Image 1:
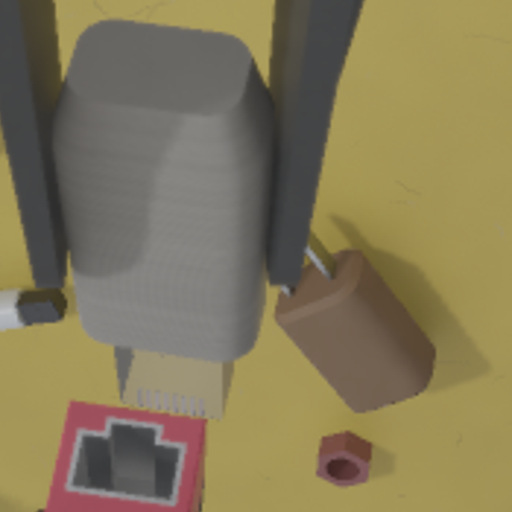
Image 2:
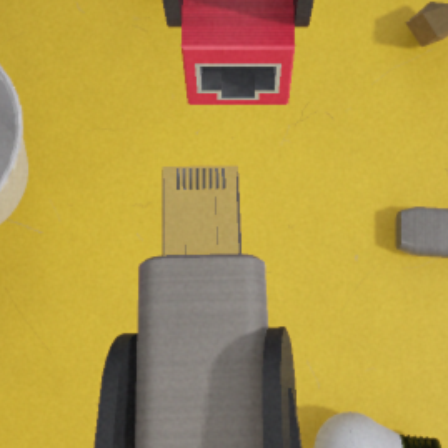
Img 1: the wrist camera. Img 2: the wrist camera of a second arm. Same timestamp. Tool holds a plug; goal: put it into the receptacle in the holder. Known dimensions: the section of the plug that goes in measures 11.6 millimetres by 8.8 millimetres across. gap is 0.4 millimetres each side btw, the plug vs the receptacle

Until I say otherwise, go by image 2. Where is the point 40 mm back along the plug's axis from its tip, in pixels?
(205, 445)
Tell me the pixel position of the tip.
(200, 174)
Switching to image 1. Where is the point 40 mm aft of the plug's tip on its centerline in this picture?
(163, 137)
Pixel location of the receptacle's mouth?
(126, 467)
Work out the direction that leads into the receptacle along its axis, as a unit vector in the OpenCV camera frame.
[0.01, 0.40, 0.92]
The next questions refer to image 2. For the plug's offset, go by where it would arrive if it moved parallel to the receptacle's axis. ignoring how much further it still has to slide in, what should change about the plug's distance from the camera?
make it closer
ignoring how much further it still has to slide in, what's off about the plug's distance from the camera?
it's too far
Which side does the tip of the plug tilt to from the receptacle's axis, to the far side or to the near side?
near side
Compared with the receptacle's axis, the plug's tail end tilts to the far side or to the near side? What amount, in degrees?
far side, 2 degrees
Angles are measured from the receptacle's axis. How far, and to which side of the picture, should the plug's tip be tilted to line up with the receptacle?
2° to the right
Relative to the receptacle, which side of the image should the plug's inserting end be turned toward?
Right
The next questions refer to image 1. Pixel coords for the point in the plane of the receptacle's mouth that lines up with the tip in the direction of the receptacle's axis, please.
(177, 454)
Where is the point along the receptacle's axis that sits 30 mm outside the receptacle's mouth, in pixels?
(116, 334)
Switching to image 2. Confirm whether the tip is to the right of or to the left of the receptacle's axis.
left
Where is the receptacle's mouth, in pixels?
(238, 78)
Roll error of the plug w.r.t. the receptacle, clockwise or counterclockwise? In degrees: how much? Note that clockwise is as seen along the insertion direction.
clockwise, 3 degrees
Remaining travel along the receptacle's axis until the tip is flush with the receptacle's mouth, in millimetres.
16.1 mm
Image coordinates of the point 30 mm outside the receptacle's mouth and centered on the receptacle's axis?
(238, 251)
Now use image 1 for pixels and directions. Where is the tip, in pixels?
(177, 388)
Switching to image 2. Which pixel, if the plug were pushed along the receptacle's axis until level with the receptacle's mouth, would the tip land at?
(202, 87)
